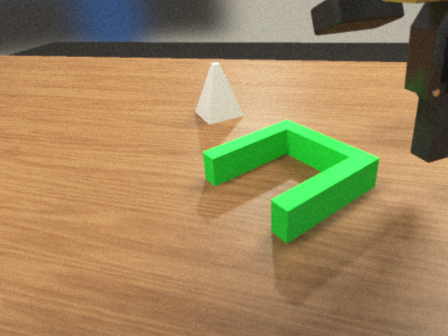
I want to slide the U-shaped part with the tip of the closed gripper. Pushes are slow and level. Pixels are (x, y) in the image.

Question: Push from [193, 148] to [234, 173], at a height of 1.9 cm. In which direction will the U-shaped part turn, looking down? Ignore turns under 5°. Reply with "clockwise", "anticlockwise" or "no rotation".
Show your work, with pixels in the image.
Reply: In the image, it goes mostly right.
The center of mass is at [296, 164]. Projected to the push's height, it's at [296, 158].
The push's line passes below the center of mass.
Pushing right, below the center of mass, turns it counterclockwise.
Answer: anticlockwise
